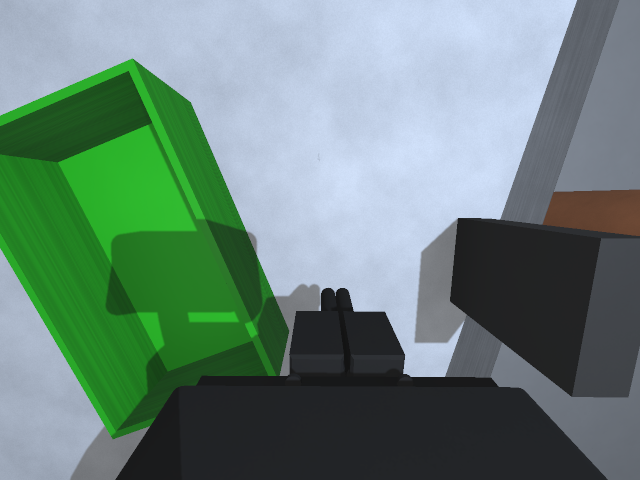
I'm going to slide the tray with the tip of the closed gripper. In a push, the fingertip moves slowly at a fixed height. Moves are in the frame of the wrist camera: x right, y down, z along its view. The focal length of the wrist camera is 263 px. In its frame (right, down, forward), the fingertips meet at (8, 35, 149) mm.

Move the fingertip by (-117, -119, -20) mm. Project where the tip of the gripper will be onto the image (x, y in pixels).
(99, 68)

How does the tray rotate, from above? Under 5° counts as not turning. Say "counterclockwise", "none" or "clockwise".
counterclockwise

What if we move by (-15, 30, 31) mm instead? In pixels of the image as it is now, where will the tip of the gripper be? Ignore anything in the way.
(310, 334)

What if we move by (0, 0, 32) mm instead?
(332, 290)

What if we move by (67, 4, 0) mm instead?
(452, 308)

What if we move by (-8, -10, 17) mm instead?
(320, 279)

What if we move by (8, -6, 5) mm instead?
(348, 289)
